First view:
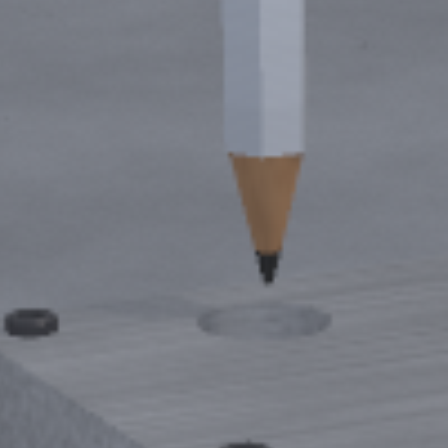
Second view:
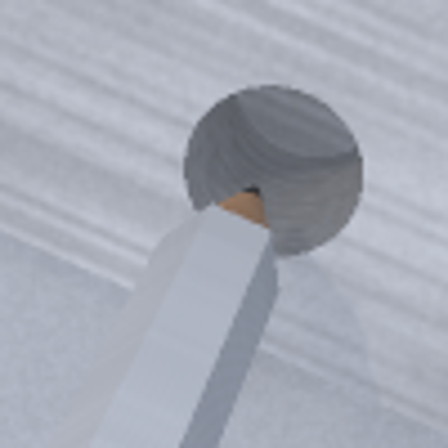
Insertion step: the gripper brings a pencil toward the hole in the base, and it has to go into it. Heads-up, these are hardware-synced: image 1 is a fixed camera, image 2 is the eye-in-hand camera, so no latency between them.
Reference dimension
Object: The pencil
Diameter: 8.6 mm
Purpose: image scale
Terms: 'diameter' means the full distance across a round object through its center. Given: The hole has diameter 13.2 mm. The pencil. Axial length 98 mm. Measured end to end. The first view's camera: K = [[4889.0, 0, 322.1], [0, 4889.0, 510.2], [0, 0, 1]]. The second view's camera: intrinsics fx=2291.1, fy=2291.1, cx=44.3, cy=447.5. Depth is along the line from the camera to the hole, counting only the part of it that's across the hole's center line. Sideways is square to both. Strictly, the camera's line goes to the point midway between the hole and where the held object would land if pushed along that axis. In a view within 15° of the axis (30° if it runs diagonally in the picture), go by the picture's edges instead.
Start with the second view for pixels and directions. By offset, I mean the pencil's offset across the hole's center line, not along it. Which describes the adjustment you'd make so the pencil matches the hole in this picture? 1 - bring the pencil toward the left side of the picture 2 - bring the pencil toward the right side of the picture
2
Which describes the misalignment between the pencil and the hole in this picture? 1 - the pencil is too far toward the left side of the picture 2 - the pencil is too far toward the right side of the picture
1
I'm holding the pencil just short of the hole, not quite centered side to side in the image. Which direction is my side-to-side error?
Leftward.
